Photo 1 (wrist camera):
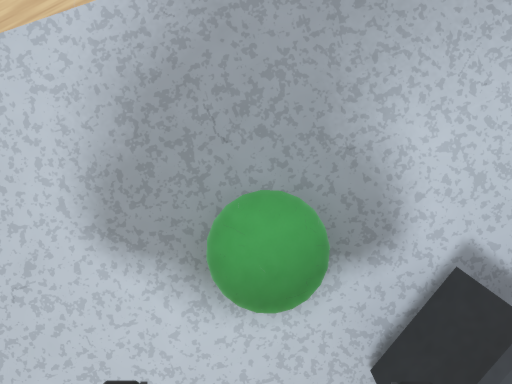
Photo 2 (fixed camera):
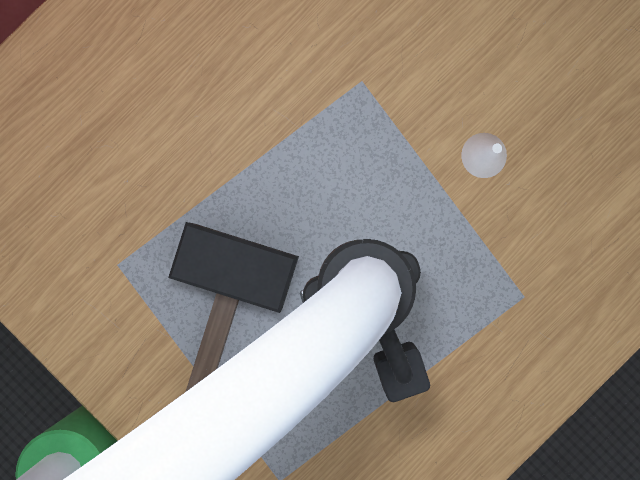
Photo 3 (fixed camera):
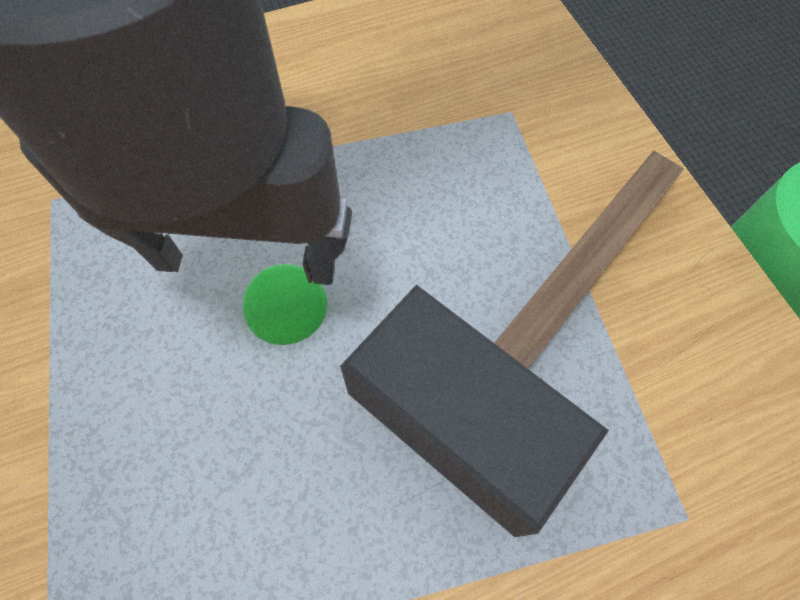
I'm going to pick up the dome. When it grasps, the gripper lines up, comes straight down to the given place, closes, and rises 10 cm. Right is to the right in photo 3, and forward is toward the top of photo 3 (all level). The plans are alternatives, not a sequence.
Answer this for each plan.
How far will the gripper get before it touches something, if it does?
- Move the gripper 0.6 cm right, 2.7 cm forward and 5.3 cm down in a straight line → All the way
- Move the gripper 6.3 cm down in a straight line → All the way
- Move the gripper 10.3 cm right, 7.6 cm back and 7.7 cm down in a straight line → About 3.9 cm
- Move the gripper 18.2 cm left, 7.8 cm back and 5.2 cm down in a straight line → About 14.0 cm
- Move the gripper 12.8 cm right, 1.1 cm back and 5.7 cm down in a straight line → About 4.8 cm
